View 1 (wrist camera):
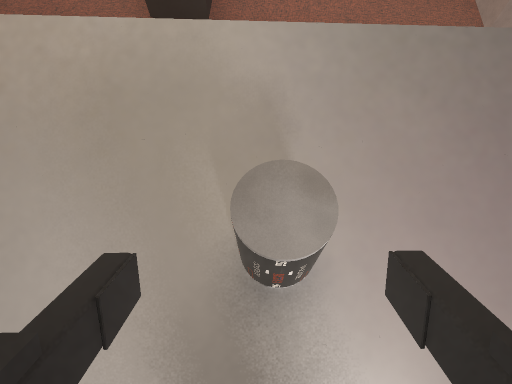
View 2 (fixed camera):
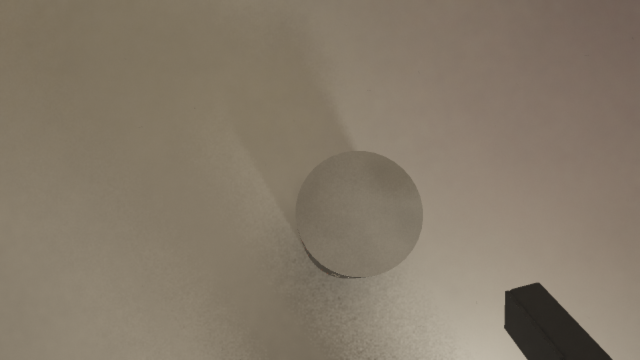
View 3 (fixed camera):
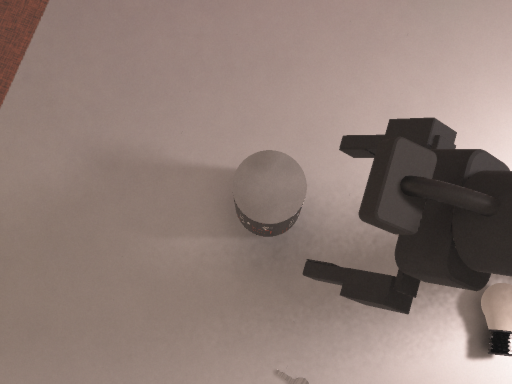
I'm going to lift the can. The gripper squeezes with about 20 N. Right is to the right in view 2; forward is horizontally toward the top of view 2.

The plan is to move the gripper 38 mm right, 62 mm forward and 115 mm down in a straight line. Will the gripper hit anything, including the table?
Yes.
